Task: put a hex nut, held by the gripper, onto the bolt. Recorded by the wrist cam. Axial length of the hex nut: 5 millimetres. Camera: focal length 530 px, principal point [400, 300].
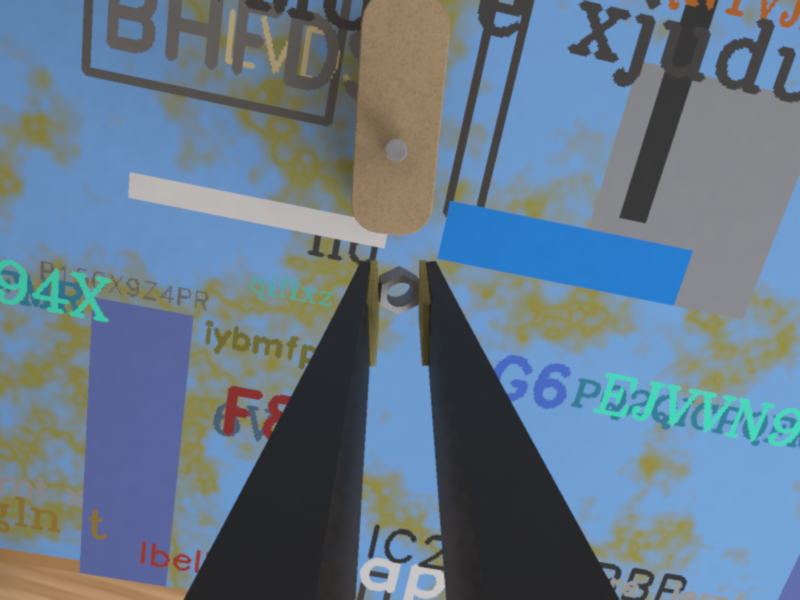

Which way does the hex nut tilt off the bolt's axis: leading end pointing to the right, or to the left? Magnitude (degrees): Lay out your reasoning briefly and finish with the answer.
Leading end at [396, 284]
10 mm back along its center line: [404, 305]
If it were straight, that would be at [396, 295]
The difference has a component of 8.0 px to the right
At about 4.3 px/mm, that's 8.0 / 4.3 = 1.9 mm
Its back end leans asin(1.9 / 10) = 11° that way, so its leading end points to the left
Answer: Left, 11 degrees
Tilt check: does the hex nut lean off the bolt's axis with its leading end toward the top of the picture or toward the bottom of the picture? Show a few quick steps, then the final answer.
Leading end at [396, 284]
10 mm back along its center line: [404, 305]
If it were straight, that would be at [396, 295]
The difference has a component of 11.0 px toward the bottom of the picture
At about 4.14 px/mm, that's 11.0 / 4.14 = 2.7 mm
Its back end leans asin(2.7 / 10) = 16° that way, so its leading end points toward the top of the picture
Answer: Up
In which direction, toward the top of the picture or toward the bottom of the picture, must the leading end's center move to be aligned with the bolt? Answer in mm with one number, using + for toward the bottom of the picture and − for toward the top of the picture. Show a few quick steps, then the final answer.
Leading end at [396, 284], bolt at [396, 150]
Gap along the axis ≈ 17.8 mm
Pushed straight on, it lands at [396, 269]
Its miss has a component of 119.2 px toward the bottom of the picture
Scale that way ≈ 3.68 px/mm
Offset = 119.2 / 3.68 = 32.4 mm
Answer: -32.4
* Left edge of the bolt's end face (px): [385, 150]
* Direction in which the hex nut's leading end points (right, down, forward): [-0.19, -0.51, 0.84]
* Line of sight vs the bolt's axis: 0 degrees
